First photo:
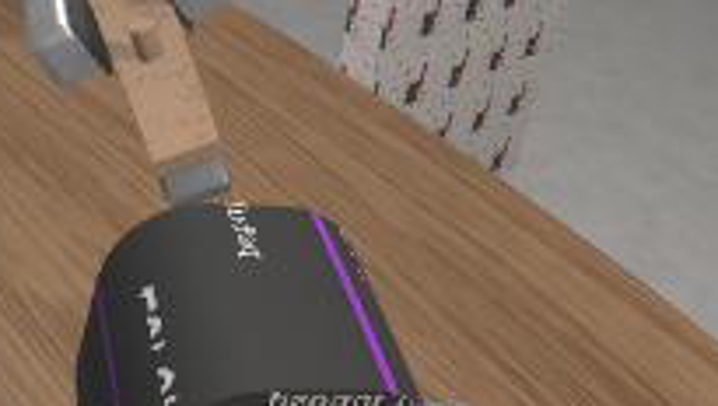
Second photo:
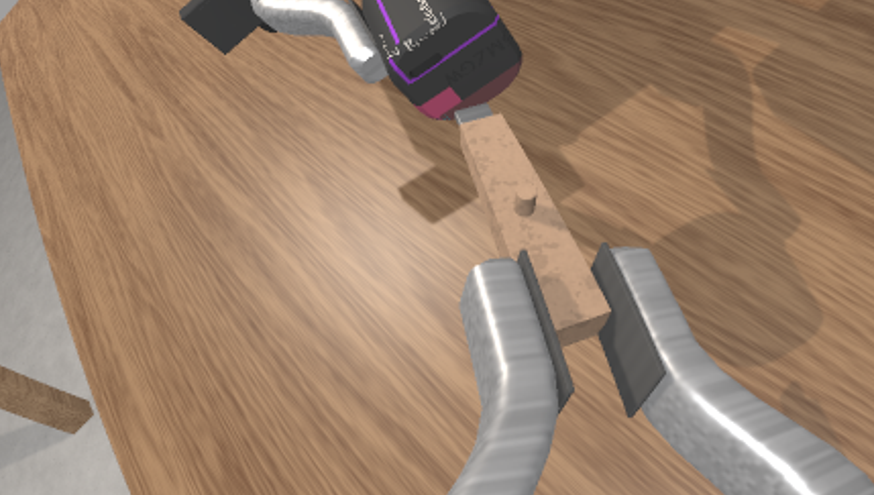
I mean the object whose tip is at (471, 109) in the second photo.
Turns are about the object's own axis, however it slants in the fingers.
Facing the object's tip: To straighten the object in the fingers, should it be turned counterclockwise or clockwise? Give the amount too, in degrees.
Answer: counterclockwise, 11.9°
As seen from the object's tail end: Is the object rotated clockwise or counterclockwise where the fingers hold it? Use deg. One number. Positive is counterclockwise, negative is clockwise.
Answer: +11.9
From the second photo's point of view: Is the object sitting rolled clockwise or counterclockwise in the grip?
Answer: counterclockwise
